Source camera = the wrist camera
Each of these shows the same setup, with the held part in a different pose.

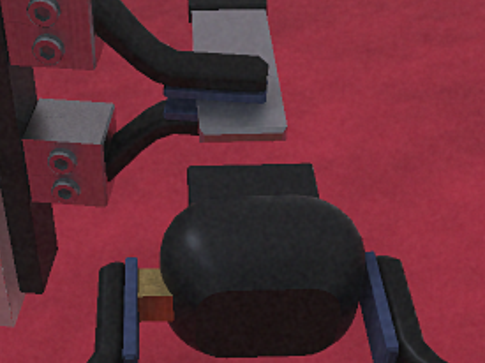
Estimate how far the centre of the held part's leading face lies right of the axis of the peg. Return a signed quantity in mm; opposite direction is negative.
0.0
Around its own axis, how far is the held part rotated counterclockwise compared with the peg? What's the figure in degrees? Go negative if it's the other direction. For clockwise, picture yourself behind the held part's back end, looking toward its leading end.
0
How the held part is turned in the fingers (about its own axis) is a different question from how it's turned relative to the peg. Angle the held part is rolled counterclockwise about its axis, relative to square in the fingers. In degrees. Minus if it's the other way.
0

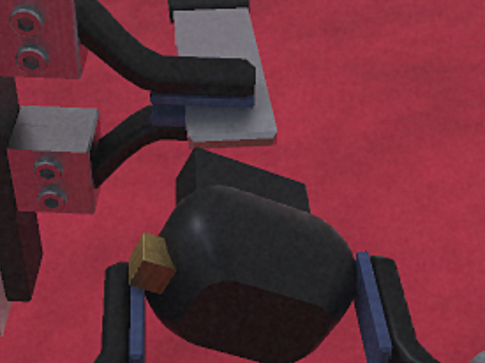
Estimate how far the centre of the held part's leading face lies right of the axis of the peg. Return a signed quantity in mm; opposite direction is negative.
0.0
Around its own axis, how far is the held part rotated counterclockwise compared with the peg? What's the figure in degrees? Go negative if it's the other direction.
-25
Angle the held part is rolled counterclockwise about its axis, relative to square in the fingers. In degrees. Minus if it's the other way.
-25
